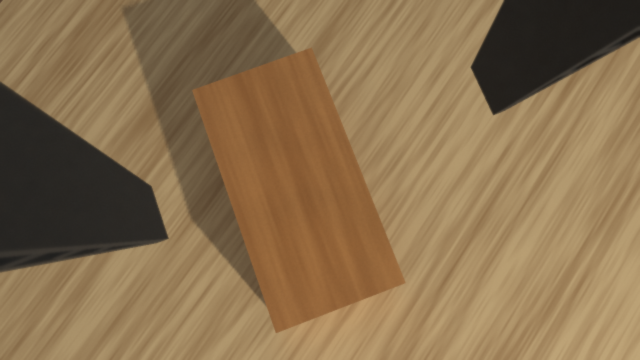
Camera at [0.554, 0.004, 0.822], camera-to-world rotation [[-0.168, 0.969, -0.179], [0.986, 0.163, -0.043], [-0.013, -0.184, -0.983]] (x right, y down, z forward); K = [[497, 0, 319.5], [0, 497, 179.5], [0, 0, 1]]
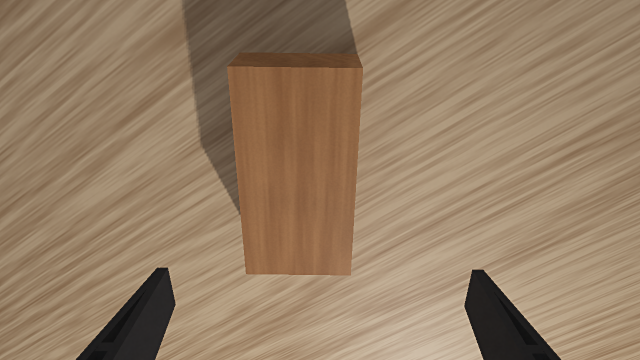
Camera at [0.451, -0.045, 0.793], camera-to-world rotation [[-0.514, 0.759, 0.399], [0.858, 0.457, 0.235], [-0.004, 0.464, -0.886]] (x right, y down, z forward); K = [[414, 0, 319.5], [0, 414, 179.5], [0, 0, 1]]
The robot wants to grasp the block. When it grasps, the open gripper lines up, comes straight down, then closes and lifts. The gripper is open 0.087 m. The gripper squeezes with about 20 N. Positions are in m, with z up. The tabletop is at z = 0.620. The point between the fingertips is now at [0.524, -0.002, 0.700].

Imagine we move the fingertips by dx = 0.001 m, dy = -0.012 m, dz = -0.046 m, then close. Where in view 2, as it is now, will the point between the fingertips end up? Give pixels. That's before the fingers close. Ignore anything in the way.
[292, 194]

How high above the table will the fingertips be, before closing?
0.034 m

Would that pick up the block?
No

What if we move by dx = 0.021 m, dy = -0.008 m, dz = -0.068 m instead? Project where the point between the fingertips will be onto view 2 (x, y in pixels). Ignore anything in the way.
[282, 206]
